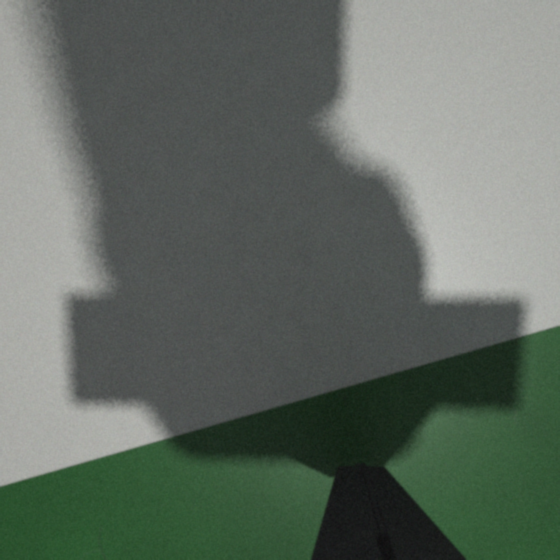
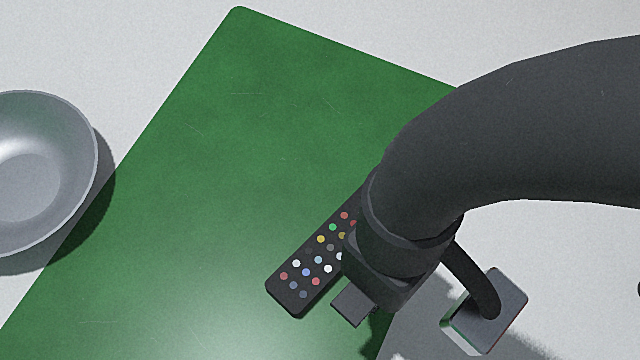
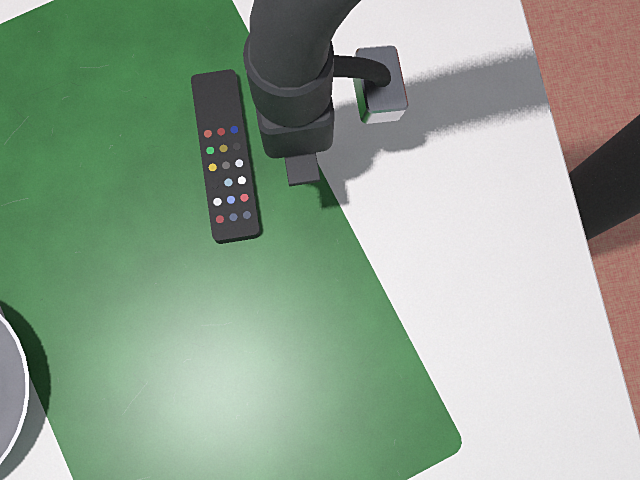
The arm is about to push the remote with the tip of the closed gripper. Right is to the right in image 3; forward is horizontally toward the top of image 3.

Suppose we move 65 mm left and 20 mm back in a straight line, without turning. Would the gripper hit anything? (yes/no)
yes
